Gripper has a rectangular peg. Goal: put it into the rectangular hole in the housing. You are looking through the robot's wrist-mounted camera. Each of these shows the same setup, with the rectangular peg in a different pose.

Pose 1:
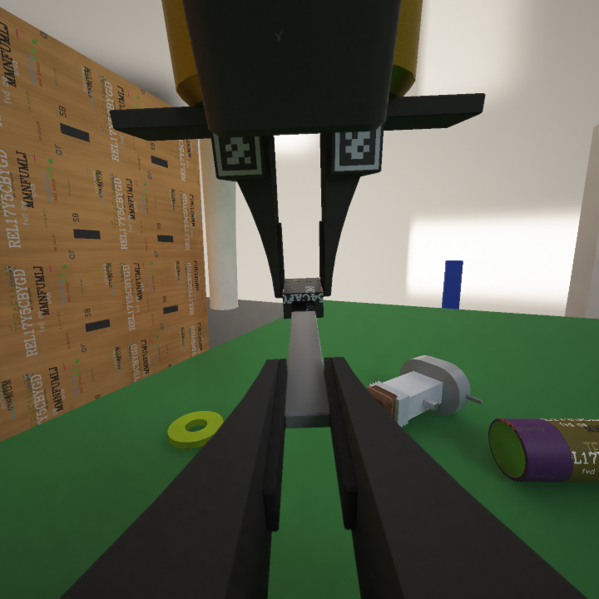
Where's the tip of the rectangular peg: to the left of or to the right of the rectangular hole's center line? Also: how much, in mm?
0.0 mm
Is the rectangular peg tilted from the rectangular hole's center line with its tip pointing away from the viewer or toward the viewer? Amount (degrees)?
0°
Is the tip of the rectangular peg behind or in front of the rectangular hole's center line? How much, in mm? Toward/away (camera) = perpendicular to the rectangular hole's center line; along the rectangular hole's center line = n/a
0.0 mm
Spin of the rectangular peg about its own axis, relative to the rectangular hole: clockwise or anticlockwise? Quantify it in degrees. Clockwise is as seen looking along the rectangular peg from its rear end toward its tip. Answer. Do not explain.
0°
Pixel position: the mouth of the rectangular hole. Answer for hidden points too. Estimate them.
(303, 305)
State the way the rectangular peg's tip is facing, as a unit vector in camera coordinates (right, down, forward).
[0.00, -0.32, 0.95]

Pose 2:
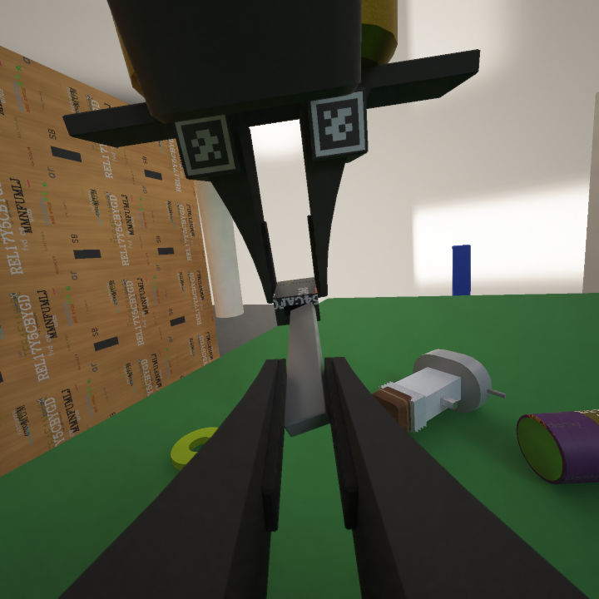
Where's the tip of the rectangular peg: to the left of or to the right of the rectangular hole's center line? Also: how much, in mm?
Right, 2.1 mm
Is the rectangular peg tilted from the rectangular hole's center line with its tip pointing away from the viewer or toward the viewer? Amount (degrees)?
Toward, 3°
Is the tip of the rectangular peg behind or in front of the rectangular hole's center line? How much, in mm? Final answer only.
0.0 mm
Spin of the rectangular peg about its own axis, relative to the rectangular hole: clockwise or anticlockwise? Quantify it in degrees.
Anticlockwise, 18°
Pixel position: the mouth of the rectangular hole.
(297, 309)
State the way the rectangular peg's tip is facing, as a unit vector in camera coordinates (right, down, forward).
[-0.01, -0.37, 0.93]

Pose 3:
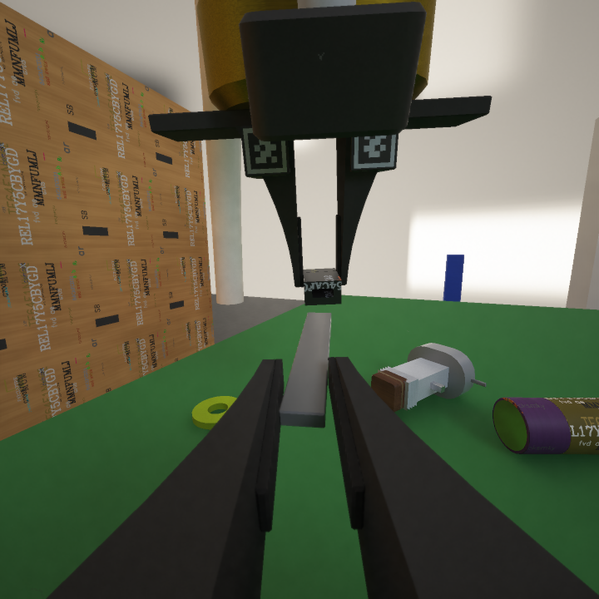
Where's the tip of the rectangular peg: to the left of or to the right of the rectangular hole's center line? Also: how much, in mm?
Left, 3.3 mm
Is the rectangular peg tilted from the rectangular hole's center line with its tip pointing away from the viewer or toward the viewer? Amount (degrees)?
Away, 3°
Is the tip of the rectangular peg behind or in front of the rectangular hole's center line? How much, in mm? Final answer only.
Behind, 1.2 mm
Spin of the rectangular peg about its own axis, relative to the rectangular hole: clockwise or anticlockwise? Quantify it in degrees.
Clockwise, 1°
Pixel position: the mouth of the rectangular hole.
(322, 293)
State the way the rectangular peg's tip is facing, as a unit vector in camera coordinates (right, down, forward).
[0.13, -0.30, 0.94]

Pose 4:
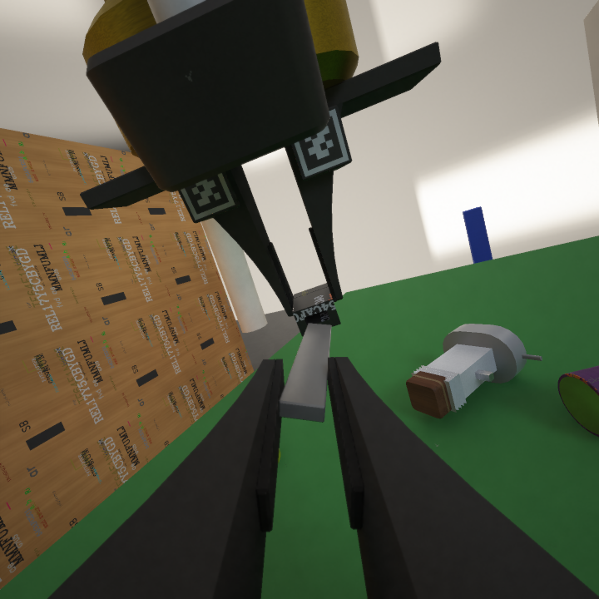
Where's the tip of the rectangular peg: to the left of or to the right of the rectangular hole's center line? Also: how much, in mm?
Right, 0.4 mm
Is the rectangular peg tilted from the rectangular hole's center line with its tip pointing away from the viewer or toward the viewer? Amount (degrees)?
Away, 8°
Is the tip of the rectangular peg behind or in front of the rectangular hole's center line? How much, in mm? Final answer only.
Behind, 1.6 mm
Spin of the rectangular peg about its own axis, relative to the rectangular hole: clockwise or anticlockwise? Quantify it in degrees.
Clockwise, 23°
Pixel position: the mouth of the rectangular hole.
(316, 318)
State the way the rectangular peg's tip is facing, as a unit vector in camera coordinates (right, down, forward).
[0.13, -0.19, 0.97]

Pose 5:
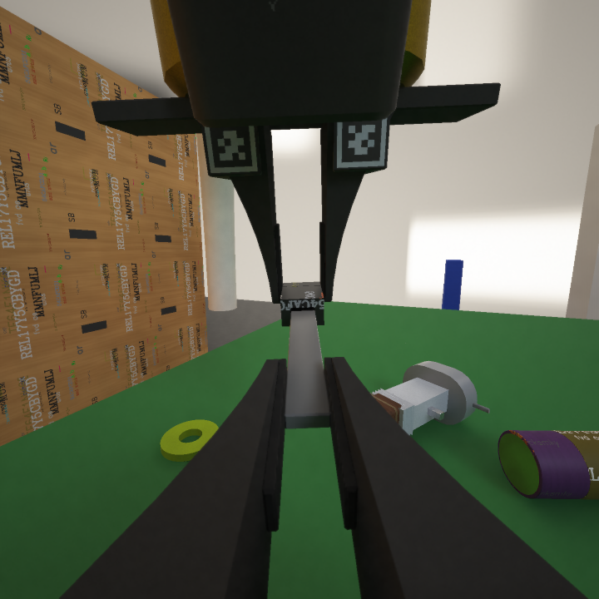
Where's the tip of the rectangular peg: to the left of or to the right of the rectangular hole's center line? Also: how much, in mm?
Right, 0.2 mm
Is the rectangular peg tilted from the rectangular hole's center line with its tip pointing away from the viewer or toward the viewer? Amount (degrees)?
0°
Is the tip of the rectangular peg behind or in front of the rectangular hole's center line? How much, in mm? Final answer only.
In front, 0.1 mm
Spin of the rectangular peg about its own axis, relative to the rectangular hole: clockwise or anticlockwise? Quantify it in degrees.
0°
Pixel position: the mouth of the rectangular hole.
(302, 312)
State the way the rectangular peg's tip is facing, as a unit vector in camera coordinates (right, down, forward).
[0.00, -0.32, 0.95]
